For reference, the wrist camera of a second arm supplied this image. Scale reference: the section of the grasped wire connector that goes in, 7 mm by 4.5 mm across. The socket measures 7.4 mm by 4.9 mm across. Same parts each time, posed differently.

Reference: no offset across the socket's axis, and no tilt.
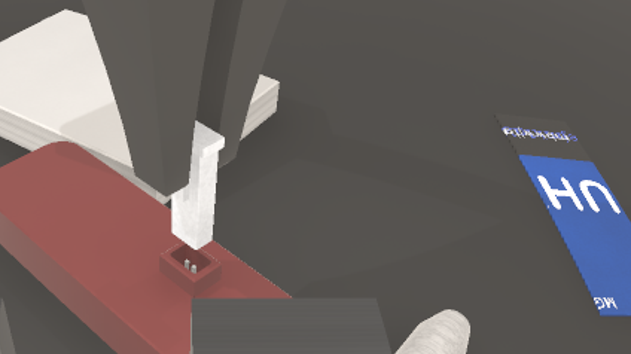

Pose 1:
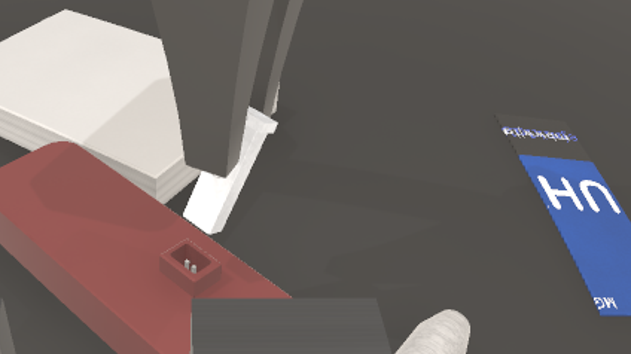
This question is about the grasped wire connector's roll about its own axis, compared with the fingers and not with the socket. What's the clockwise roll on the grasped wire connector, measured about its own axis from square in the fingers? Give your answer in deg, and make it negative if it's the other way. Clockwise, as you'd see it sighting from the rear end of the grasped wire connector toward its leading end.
+17
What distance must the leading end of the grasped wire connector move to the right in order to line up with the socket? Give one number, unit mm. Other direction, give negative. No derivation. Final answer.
-1.8

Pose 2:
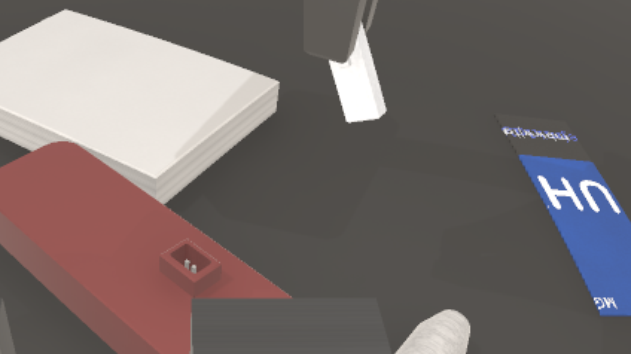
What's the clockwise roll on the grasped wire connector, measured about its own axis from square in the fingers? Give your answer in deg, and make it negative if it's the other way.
+4
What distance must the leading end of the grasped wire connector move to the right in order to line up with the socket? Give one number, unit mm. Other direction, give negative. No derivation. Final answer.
-29.7

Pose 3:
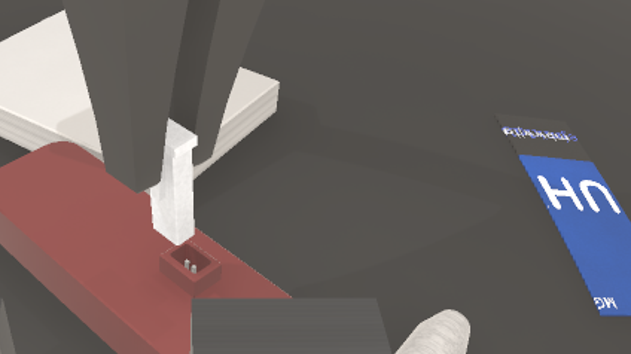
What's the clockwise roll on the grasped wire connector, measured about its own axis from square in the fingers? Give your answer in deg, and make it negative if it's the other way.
0
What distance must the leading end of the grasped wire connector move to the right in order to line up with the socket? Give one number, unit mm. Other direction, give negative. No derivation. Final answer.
+3.4

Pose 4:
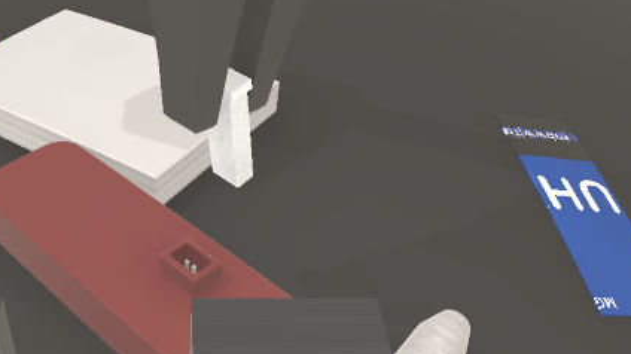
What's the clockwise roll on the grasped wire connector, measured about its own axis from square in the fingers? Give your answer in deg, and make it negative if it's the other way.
0
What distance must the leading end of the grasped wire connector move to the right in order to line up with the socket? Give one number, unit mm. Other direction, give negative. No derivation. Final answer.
-7.1

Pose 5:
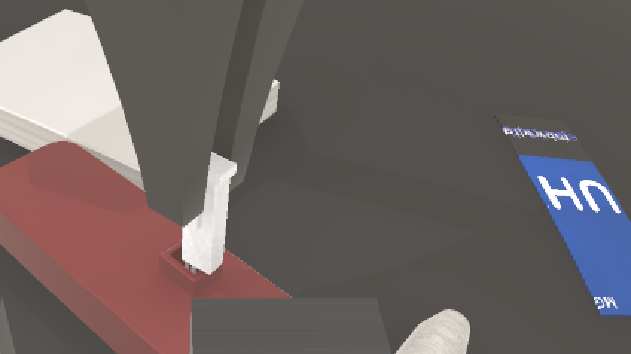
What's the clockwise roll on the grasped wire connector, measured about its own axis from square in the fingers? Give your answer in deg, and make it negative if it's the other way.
-2
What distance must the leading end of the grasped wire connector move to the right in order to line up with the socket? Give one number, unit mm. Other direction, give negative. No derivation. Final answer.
-2.2

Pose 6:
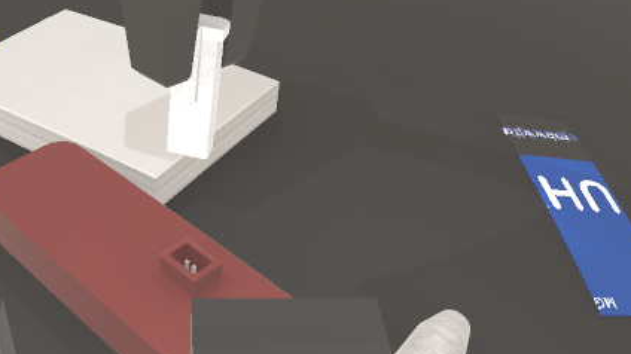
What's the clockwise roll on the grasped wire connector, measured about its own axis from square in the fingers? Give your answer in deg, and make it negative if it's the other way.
-30
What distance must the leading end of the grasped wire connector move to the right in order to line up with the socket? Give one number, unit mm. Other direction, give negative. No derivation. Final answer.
+1.0

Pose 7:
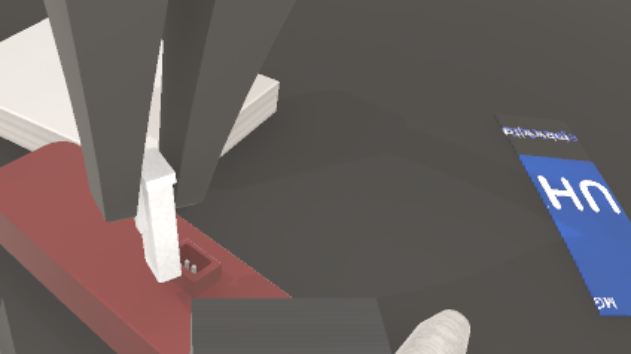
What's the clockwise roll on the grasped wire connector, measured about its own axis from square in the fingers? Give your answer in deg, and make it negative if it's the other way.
0
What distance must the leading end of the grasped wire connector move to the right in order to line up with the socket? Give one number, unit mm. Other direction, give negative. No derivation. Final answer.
+5.1
